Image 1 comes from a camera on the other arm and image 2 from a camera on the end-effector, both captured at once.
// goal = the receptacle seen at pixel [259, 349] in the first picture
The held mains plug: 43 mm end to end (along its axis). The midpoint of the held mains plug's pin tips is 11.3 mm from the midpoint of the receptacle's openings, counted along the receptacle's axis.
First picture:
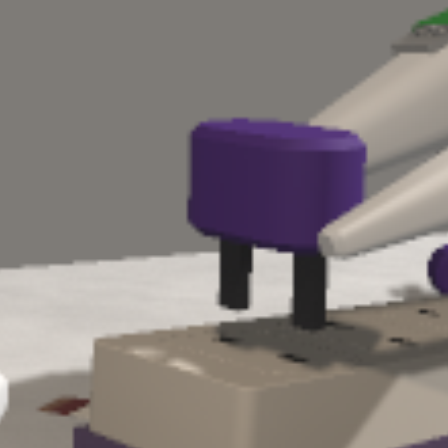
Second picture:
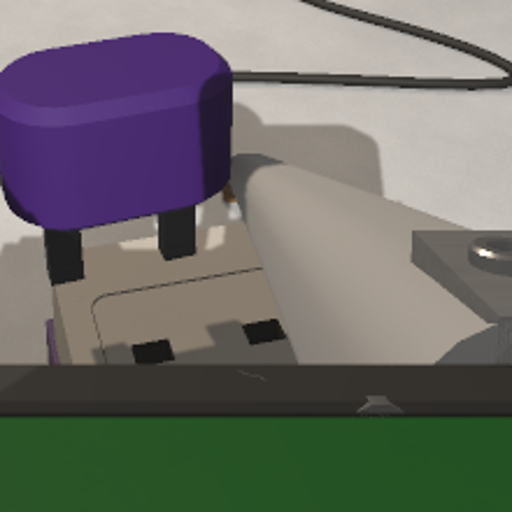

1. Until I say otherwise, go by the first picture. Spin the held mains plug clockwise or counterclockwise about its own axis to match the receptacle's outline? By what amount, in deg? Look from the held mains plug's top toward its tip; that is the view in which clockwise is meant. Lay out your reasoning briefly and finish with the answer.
Across its tip, its midline runs from (224, 305) to (319, 331)
Matched to the receptacle, that would run from (226, 305) to (317, 331)
So it's rolled about 2° counterclockwise
So: 2° clockwise
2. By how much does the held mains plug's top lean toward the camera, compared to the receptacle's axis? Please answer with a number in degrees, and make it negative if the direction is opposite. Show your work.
If it were straight, the held mains plug would be seen about 79° from end-on
It's seen about 74° from end-on
Its top leans 79 - 74 = 5° toward the camera, so its tip points away from the camera
So: 5
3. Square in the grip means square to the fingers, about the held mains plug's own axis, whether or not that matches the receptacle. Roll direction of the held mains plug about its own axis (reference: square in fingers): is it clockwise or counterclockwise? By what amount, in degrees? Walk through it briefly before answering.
Across its tip, its midline runs from (224, 305) to (319, 331)
Square in the fingers, that would run from (237, 303) to (306, 334)
So it's rolled about 15° counterclockwise
So: 15° counterclockwise
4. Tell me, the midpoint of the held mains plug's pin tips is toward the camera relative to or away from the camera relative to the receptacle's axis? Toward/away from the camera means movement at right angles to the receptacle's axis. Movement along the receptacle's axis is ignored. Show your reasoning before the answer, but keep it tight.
The first picture: tip at (270, 318), receptacle at (259, 349)
The second picture: tip at (122, 265), receptacle at (209, 342)
Let g be the gap along the axis, d the offset away from the first picture's camera, and s the offset to the right in the first picture
s ≈ 2.0 mm
In the first picture it looks 7.1 mm out along the axis: 0.98 g + 0.21 d = 7.1
In the second picture it looks -17.5 mm across the axis (right is positive): 0.91 d - 0.42 s = -17.5
Solving: g = 11.2 mm, d = -18.3 mm
So: Toward
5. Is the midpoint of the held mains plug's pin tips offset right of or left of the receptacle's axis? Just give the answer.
Right
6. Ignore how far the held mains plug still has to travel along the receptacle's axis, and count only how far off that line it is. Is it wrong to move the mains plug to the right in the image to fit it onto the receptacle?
Yes
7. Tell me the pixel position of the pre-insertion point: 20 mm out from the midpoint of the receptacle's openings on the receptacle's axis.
(265, 267)
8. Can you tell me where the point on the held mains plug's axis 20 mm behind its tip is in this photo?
(273, 230)
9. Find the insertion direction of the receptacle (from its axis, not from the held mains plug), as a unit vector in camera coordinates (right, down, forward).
[-0.08, 0.99, 0.13]
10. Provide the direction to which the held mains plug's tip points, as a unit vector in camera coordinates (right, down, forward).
[-0.03, 0.97, 0.22]
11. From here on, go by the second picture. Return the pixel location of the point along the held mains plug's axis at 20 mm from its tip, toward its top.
(117, 178)
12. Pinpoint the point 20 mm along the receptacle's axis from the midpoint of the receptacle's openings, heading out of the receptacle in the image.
(215, 265)
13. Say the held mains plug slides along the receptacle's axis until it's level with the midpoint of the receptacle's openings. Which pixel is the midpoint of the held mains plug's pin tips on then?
(122, 306)
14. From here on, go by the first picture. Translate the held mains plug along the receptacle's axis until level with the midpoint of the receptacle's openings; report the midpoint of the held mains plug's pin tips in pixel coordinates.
(266, 367)
